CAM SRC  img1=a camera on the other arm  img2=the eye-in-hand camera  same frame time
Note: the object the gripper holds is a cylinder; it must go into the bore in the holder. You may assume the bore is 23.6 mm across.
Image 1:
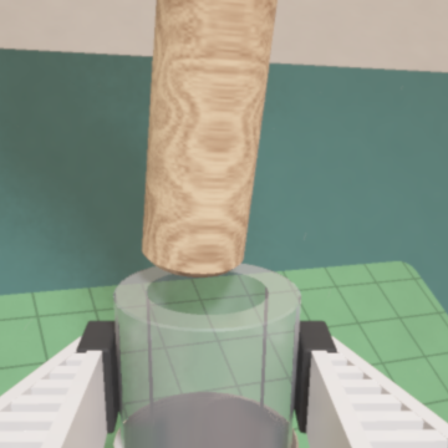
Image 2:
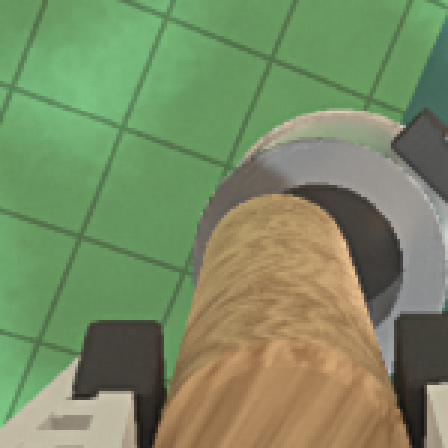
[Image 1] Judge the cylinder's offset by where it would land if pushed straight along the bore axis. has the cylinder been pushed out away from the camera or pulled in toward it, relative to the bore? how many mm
pushed out away from the camera, 5 mm
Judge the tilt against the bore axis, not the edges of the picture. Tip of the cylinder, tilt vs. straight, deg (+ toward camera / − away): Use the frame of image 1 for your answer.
-5°
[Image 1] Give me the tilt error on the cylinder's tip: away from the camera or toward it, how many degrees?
Away from the camera, 5°
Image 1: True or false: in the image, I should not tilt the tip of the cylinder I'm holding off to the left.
True
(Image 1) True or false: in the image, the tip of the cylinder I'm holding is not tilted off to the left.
False
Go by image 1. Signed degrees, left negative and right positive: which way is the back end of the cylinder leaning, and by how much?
+5°
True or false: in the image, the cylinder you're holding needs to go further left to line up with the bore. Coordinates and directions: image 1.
False
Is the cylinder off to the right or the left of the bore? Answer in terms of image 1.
It's off to the left.
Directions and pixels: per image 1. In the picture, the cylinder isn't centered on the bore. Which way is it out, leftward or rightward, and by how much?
Leftward, 3 mm
